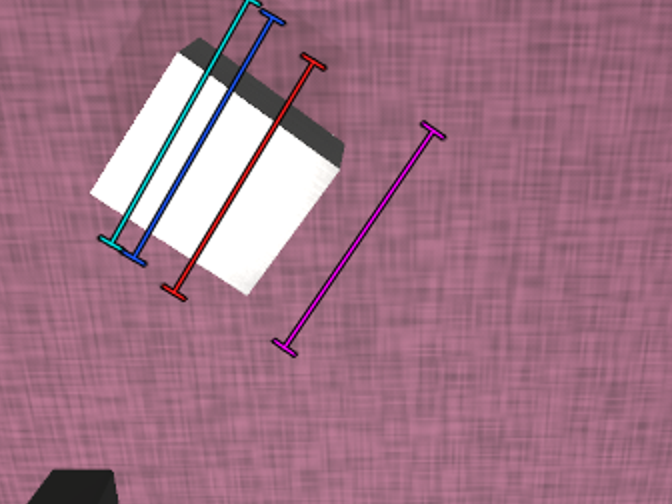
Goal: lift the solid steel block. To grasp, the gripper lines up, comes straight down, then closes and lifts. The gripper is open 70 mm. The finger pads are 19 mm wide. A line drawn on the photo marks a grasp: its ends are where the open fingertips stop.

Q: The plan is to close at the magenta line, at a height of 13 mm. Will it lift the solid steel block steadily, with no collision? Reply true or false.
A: false
